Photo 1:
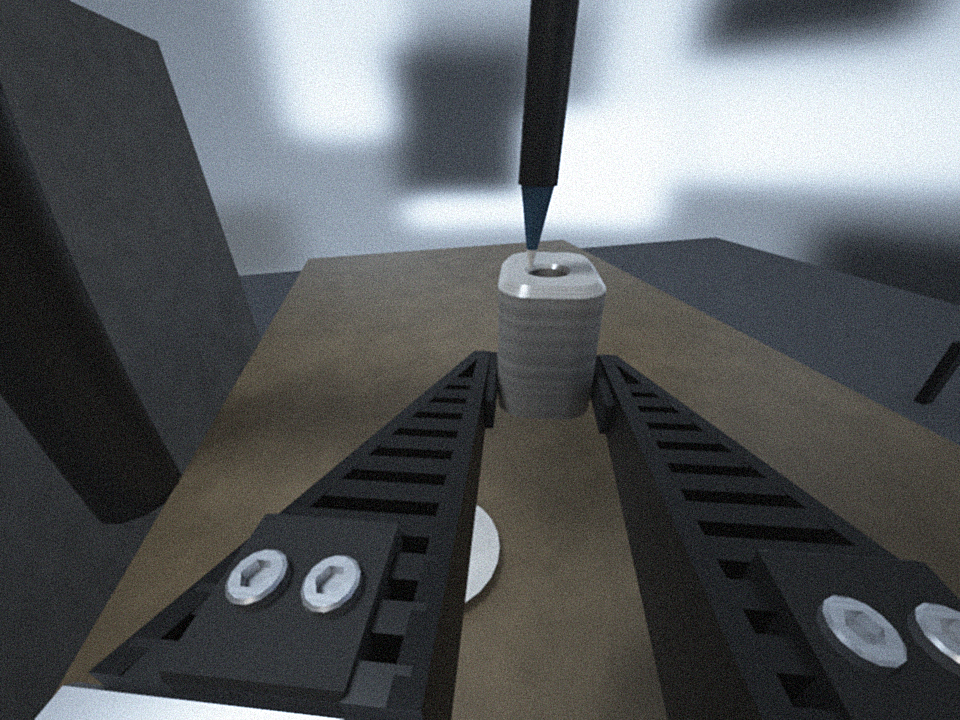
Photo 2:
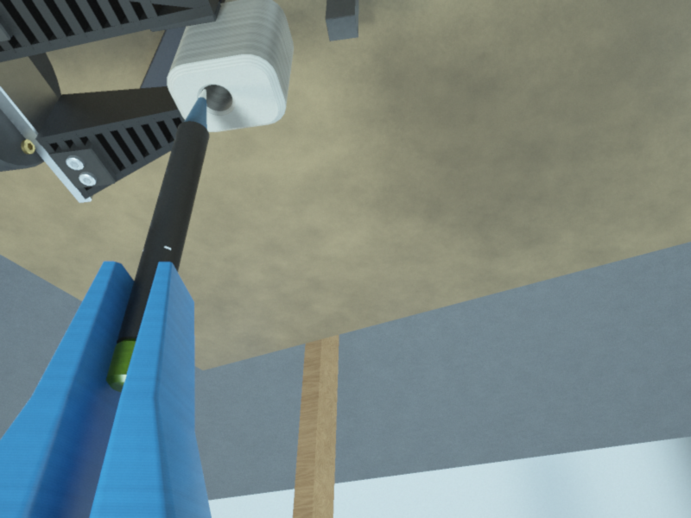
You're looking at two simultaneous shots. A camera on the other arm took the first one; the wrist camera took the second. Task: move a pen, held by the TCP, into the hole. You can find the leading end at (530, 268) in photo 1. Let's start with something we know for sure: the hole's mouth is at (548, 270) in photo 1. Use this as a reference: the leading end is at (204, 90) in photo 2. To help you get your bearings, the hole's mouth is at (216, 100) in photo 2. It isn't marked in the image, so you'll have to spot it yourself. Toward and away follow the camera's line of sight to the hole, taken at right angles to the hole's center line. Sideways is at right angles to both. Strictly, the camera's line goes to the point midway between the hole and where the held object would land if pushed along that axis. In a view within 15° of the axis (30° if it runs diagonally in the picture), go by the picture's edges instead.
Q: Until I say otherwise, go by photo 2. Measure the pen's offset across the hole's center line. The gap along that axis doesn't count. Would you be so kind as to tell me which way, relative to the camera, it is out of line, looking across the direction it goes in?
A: Toward the camera
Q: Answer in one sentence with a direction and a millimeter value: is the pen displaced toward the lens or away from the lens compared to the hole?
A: It is displaced 2.5 mm toward the lens.
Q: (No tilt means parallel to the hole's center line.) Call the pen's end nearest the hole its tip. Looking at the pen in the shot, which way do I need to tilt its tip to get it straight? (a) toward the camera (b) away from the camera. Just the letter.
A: b
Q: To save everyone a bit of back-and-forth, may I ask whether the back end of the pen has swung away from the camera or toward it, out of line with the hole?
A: Away
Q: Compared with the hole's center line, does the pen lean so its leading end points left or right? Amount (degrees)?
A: left, 1°
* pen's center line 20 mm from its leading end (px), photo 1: (539, 169)
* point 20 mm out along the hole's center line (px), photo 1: (554, 173)
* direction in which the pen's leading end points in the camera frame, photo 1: [-0.03, 0.87, 0.50]
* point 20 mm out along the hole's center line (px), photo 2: (203, 147)
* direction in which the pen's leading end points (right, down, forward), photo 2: [0.01, -0.82, 0.57]
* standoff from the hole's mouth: 0.9 mm
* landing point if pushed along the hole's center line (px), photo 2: (205, 88)
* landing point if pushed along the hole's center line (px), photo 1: (529, 272)
